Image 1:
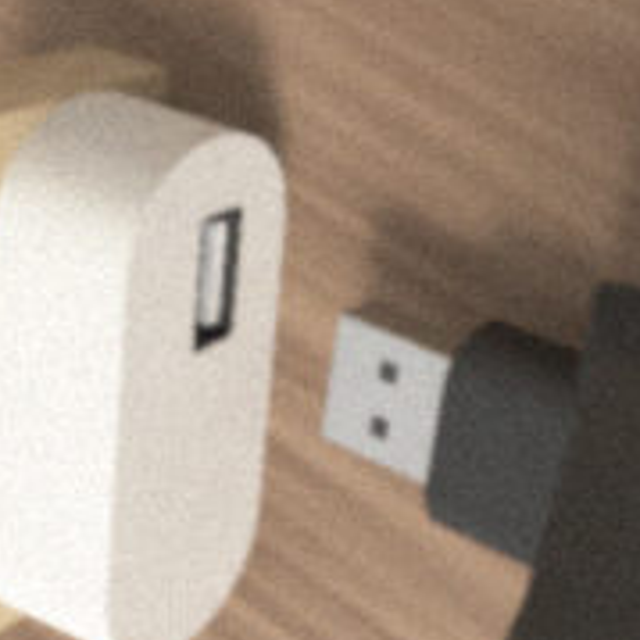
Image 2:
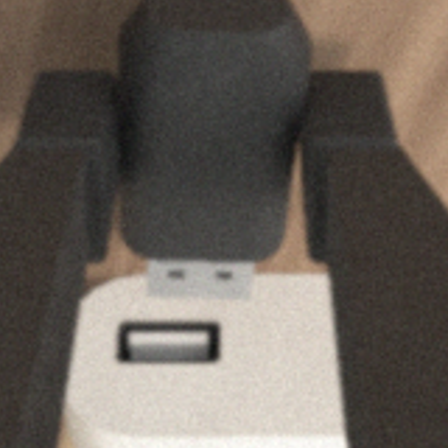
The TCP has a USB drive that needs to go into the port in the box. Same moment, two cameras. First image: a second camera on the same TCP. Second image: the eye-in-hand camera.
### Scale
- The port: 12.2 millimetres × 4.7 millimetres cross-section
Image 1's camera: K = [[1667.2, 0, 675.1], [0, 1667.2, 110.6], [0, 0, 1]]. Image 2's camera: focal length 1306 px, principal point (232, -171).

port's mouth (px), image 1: (217, 279)
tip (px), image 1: (344, 366)
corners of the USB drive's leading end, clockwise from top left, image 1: (338, 312), (370, 296), (350, 418), (319, 437)
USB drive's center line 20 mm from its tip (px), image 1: (543, 454)
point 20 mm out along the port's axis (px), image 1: (407, 349)
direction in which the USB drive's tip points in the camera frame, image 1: [-0.88, -0.31, 0.35]
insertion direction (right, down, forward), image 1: [-0.89, -0.26, 0.37]
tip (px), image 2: (198, 281)
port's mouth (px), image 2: (168, 342)
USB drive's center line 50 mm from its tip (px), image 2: (217, 4)
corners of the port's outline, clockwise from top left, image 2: (120, 324), (218, 323), (218, 360), (118, 361)
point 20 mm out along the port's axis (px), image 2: (162, 257)
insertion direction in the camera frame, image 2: [0.00, 0.74, 0.67]
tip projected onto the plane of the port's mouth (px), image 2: (200, 338)
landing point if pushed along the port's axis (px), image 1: (218, 318)
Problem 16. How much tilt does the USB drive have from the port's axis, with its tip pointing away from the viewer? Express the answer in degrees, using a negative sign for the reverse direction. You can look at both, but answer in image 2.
0.5
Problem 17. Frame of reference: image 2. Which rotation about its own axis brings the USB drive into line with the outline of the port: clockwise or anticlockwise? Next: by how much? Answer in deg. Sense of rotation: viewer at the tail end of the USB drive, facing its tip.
anticlockwise, 0.3°
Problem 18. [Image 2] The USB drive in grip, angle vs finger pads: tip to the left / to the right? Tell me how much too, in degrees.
left, 3.0°
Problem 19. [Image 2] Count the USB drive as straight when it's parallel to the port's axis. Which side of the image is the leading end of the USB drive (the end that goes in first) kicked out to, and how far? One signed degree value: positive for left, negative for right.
2.9°
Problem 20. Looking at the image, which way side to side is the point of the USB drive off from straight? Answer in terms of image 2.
Left
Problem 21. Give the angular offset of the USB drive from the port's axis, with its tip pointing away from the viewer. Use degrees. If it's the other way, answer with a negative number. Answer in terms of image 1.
-1.2
